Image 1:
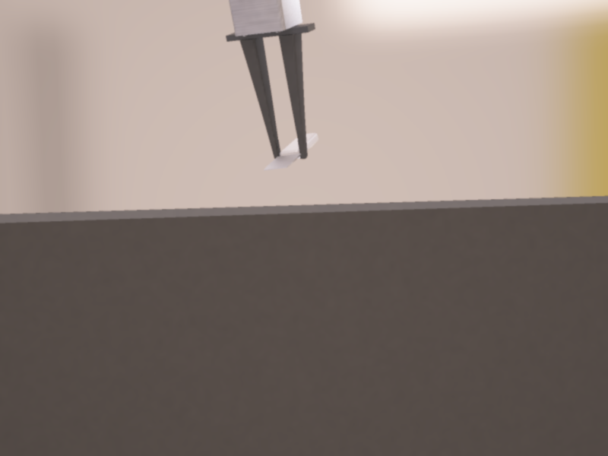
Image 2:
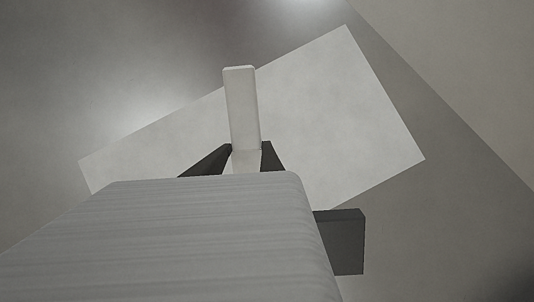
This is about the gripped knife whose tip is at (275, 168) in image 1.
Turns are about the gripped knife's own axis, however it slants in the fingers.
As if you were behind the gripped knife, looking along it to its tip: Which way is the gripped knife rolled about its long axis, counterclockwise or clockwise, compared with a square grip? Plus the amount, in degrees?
clockwise, 6°
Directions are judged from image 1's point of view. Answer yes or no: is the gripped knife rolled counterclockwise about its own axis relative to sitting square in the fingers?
yes
